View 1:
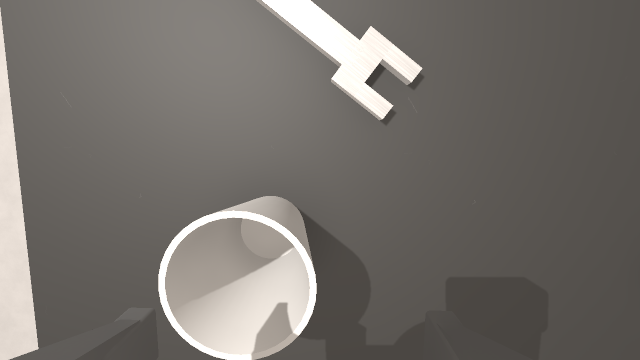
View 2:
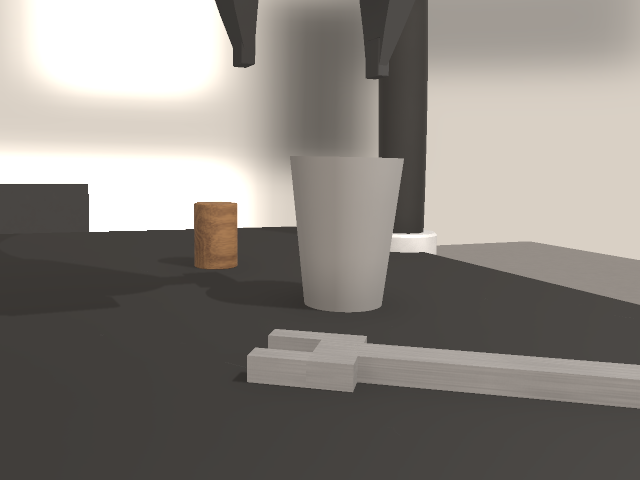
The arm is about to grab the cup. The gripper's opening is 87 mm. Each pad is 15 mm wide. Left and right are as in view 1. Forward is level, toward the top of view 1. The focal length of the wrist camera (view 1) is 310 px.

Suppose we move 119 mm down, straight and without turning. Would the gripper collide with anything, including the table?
Yes.
